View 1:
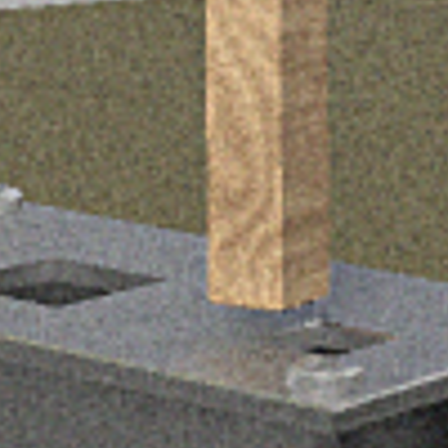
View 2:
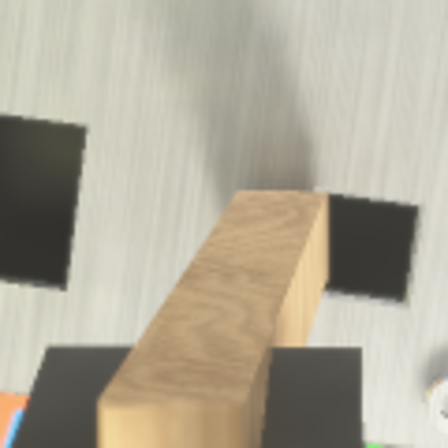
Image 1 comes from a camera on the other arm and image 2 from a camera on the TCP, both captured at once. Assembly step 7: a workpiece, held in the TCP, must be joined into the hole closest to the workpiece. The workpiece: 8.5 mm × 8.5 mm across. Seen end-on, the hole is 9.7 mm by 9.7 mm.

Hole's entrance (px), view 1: (326, 338)
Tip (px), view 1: (269, 300)
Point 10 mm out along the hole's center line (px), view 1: (327, 238)
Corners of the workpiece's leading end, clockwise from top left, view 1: (209, 304), (257, 288), (329, 296), (282, 313)
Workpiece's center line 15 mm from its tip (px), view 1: (268, 152)
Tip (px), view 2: (282, 234)
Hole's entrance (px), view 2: (362, 248)
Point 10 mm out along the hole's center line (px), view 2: (361, 267)
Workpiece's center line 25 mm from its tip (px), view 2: (259, 284)
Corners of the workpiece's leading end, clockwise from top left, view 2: (238, 190), (326, 191), (326, 278), (238, 277)
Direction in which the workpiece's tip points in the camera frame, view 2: [0.05, -0.08, 1.00]
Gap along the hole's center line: 0.2 cm
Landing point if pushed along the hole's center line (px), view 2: (283, 230)
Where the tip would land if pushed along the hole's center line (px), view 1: (269, 323)
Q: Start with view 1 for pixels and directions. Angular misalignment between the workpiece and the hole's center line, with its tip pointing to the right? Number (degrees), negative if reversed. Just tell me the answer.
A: 1
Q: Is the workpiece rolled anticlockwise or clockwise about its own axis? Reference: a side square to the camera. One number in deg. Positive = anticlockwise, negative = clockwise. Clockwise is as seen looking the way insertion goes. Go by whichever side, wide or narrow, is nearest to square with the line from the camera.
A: -33
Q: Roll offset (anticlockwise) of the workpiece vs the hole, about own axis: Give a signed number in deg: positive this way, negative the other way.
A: 8
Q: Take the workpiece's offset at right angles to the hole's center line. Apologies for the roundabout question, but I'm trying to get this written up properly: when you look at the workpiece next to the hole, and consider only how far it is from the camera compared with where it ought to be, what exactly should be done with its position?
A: Move it closer to the camera
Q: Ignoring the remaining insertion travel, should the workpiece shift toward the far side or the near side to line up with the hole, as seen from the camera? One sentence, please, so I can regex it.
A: It should shift toward the near side.
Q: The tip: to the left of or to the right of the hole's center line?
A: Left
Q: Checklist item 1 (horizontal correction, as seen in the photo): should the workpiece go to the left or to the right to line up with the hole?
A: Right
